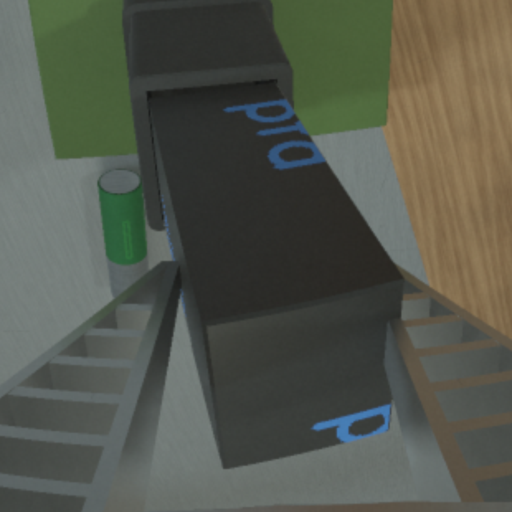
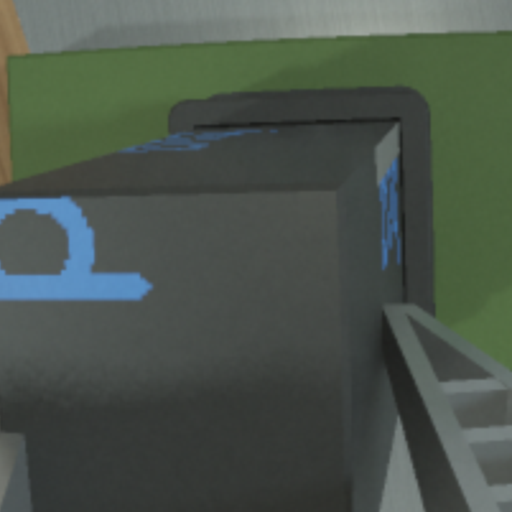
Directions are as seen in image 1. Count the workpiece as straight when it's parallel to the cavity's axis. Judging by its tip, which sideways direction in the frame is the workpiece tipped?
Left
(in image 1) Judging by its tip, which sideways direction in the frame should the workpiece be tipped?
Right
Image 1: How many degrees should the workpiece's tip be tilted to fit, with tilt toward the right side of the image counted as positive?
5°
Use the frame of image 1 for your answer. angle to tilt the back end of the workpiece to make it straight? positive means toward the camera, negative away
-3°
